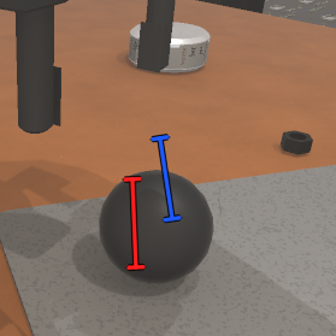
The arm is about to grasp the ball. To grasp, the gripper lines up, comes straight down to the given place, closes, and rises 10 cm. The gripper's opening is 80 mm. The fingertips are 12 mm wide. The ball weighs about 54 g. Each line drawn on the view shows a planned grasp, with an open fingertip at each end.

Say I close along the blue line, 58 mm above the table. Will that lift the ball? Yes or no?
No
